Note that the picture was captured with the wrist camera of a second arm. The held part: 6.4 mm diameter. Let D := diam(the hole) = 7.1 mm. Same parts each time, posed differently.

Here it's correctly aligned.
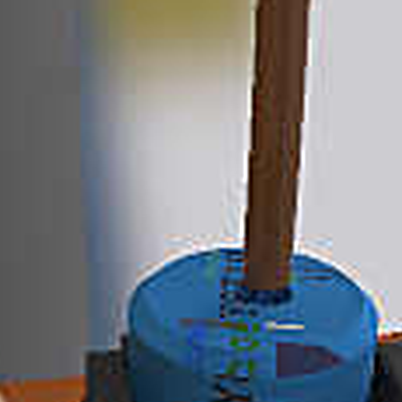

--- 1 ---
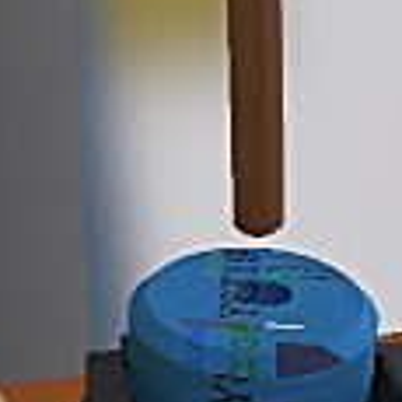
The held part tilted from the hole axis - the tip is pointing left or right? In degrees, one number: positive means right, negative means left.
4
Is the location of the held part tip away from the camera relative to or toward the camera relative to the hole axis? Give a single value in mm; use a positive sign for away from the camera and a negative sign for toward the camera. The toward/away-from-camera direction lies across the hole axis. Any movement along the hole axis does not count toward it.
-2
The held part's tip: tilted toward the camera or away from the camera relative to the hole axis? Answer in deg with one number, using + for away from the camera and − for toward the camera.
3
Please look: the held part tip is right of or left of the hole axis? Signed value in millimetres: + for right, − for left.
-1
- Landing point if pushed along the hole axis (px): (253, 300)

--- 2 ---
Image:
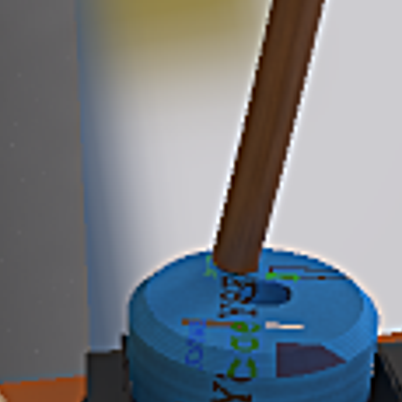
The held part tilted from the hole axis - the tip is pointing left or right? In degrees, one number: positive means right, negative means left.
-10
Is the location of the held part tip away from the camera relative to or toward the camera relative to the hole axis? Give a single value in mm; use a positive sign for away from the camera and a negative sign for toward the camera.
6
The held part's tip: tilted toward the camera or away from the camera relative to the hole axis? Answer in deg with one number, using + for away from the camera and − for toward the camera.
0
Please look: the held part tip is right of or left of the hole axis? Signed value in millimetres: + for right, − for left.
-4
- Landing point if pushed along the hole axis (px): (232, 270)

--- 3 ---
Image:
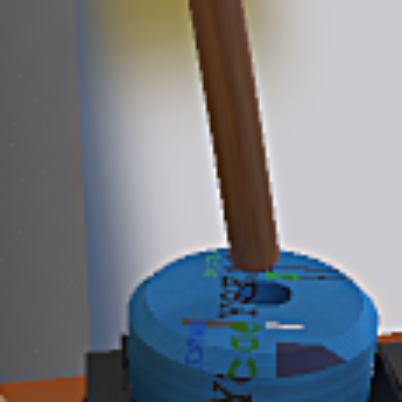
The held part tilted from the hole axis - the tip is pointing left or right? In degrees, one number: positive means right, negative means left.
11
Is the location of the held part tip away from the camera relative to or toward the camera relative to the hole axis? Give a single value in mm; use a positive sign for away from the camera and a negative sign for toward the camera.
1
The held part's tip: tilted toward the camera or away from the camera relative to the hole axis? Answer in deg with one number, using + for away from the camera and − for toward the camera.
3
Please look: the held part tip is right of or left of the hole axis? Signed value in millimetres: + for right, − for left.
-1
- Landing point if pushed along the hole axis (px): (254, 288)

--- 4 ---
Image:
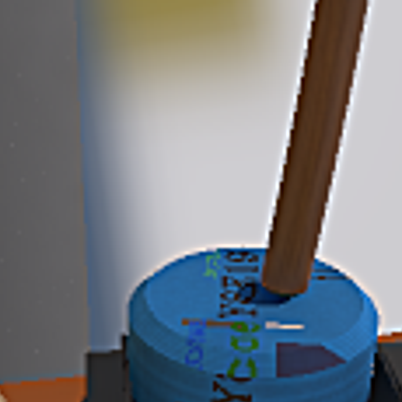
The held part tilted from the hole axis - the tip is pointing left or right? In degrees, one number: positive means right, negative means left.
-7
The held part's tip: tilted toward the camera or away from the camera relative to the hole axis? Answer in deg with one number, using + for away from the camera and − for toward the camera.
-6
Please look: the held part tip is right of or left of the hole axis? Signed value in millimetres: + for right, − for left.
2
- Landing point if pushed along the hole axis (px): (282, 293)

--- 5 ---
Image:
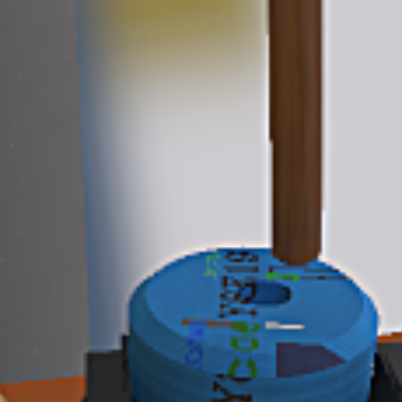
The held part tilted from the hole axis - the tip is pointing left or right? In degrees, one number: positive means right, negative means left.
4
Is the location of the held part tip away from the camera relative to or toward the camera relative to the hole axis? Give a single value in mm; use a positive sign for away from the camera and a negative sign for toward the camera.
-2
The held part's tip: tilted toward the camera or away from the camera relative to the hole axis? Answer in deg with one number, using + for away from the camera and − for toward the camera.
5
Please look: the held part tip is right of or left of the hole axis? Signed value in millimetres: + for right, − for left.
4
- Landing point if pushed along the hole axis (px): (291, 301)

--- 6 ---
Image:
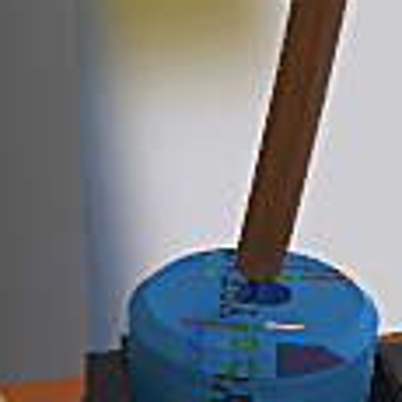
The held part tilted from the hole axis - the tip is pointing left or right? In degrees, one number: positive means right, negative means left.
-9
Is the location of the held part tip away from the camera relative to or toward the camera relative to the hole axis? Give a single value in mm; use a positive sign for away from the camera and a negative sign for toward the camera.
-1
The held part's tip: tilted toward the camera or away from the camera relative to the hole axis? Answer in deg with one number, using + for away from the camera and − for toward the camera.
2
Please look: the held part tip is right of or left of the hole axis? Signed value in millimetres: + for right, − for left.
-1
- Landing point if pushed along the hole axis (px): (254, 295)
